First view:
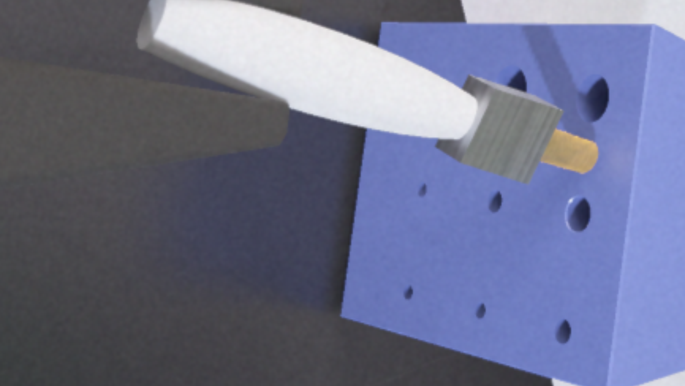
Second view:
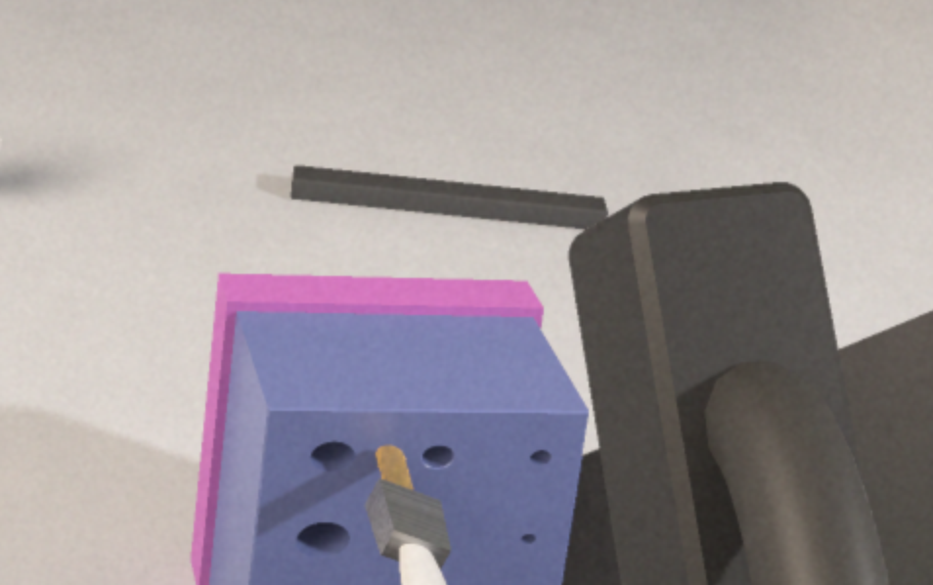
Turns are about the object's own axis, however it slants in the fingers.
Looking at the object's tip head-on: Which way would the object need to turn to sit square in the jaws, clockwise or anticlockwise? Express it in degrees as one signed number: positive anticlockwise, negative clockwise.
-20

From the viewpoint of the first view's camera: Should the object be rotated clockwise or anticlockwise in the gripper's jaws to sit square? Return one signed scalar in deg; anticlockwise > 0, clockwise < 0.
+20

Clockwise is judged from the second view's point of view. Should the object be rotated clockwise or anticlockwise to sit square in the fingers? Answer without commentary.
anticlockwise
